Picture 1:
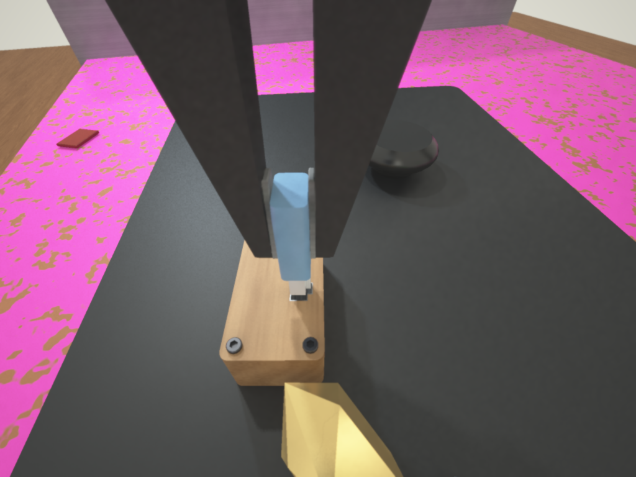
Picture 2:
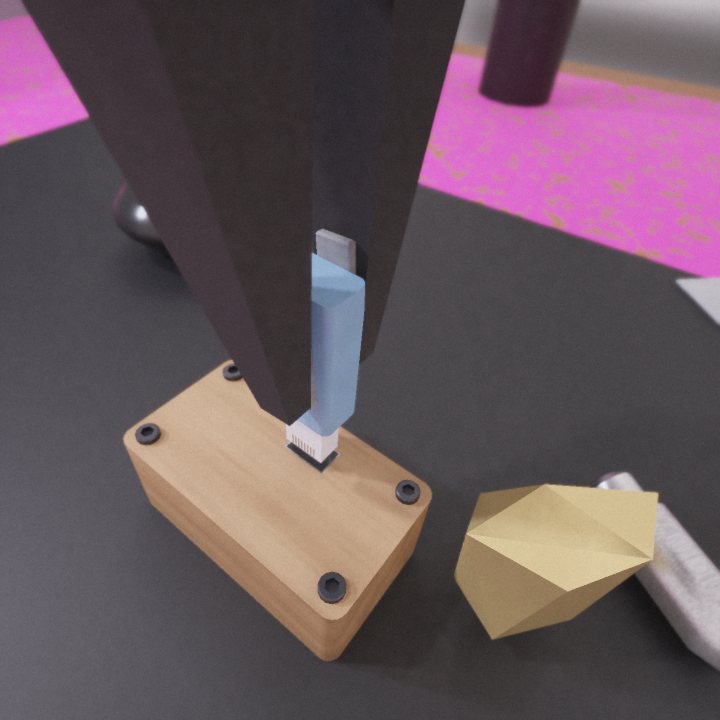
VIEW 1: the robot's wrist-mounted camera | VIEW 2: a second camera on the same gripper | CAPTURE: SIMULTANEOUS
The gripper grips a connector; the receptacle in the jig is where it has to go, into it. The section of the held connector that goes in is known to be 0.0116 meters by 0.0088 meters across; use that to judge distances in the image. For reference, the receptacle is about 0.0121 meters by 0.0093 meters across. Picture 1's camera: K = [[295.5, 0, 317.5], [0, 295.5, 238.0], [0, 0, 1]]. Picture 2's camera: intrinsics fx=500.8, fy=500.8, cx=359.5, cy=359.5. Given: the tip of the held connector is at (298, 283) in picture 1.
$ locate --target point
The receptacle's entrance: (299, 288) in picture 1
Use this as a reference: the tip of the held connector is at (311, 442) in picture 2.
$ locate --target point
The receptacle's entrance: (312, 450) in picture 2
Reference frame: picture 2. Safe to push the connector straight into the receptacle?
Yes. It's lined up and straight, so push it straight in.

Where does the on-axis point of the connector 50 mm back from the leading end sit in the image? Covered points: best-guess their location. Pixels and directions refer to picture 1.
(290, 195)

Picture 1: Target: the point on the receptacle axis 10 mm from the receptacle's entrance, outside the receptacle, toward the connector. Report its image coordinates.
(298, 275)

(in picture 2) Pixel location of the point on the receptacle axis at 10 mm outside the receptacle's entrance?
(312, 427)

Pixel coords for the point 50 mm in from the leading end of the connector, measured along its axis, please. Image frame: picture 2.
(313, 286)

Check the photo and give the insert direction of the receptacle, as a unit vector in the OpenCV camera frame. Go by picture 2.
[-0.07, 0.71, 0.70]

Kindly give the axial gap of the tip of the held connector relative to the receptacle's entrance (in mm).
3 mm

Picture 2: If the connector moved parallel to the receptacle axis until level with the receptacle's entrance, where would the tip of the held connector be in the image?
(311, 450)

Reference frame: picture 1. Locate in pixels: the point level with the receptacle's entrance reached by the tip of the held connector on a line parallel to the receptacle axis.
(298, 288)

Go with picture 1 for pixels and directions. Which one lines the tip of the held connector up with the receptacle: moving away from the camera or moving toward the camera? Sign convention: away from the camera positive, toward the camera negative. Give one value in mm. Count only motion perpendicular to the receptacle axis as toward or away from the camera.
0
